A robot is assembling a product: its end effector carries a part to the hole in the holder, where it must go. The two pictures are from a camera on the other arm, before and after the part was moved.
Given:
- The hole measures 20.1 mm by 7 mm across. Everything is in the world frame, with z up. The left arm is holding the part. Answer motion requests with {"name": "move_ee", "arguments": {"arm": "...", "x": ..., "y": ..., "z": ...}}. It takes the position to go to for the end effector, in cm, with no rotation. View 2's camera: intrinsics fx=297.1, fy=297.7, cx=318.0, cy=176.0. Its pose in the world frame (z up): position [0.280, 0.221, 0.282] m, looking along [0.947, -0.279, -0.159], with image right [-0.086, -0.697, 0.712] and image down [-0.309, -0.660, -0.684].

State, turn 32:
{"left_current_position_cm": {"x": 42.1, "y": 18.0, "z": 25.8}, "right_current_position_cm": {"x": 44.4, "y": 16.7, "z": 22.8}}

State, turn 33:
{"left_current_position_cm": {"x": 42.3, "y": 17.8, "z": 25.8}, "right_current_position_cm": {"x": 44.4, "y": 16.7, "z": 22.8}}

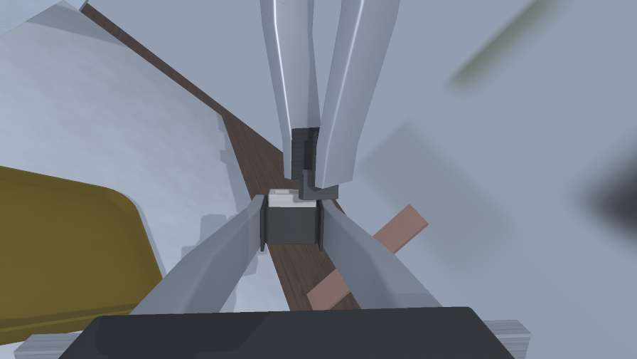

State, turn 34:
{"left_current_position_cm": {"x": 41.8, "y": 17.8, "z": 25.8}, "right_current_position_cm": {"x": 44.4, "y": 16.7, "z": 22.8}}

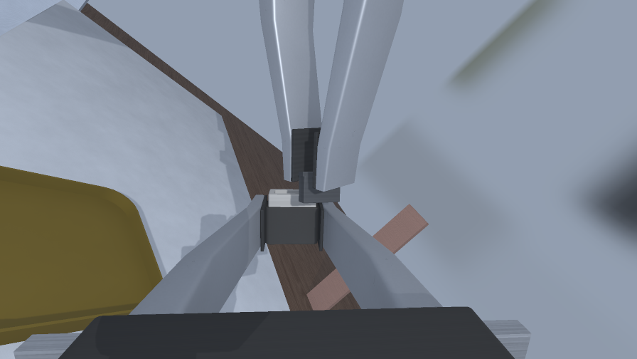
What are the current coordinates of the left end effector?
{"x": 41.8, "y": 17.8, "z": 25.8}
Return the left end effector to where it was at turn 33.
{"name": "move_ee", "arguments": {"arm": "left", "x": 42.3, "y": 17.8, "z": 25.8}}
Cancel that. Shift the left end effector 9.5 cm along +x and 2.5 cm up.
{"name": "move_ee", "arguments": {"arm": "left", "x": 51.3, "y": 17.8, "z": 28.3}}
